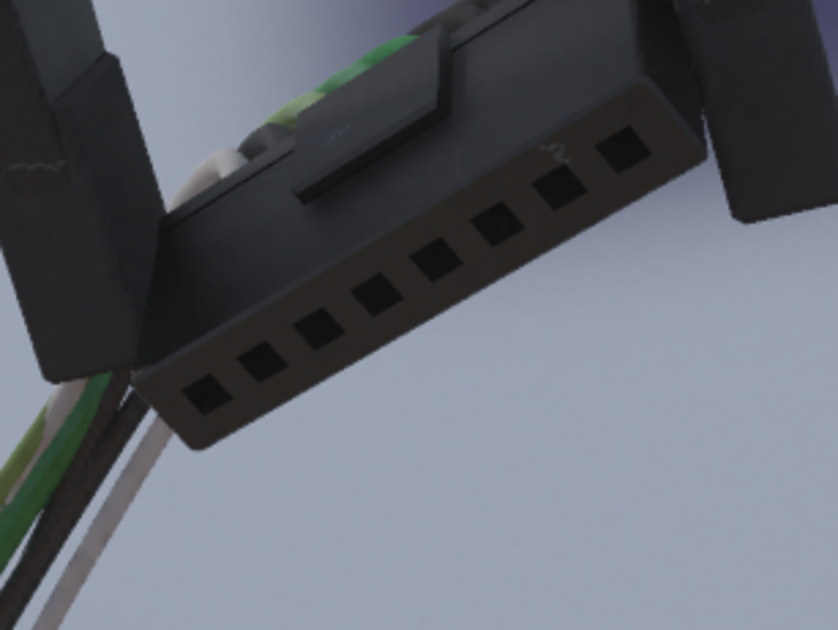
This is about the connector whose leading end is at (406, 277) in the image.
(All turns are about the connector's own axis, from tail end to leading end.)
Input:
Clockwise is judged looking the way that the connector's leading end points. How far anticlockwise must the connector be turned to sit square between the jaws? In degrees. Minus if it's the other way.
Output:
19
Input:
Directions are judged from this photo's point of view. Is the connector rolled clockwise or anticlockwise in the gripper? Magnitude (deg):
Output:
19 degrees anticlockwise
